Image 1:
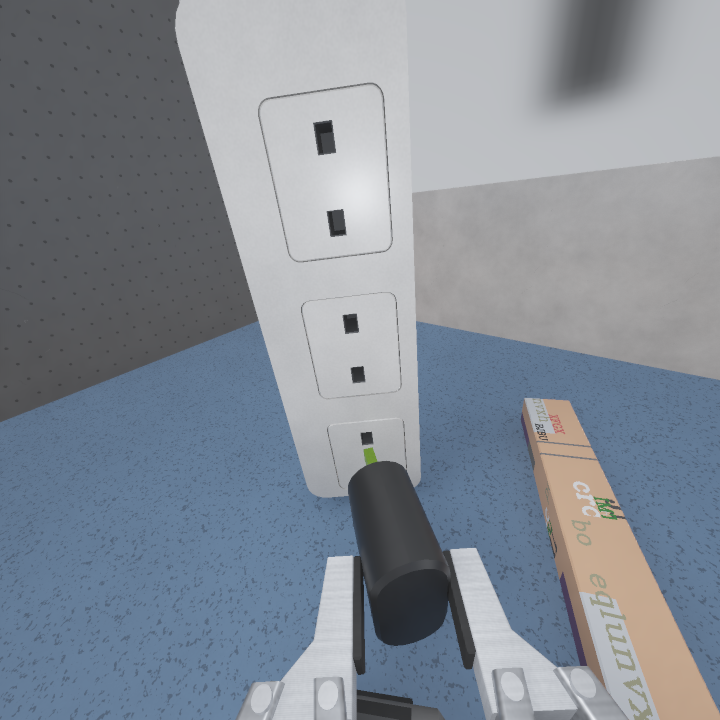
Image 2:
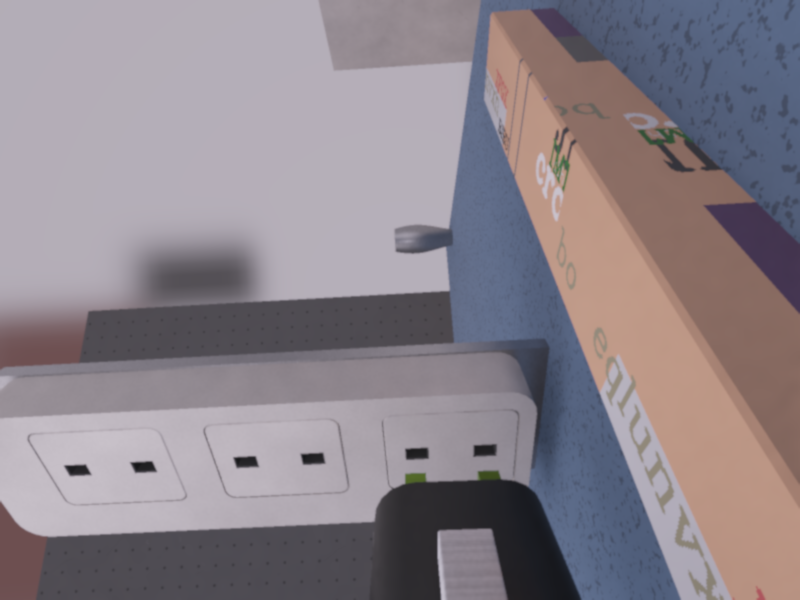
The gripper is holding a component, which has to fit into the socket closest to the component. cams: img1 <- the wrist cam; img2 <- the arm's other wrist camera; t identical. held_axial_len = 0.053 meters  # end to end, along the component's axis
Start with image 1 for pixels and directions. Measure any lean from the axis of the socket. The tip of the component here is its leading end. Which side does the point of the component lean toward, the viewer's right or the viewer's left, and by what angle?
The viewer's left, 11°

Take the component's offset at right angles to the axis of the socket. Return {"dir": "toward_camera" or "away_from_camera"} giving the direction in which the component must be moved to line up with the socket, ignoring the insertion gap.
{"dir": "away_from_camera"}

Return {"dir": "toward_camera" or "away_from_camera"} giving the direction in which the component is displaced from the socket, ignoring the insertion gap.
{"dir": "toward_camera"}
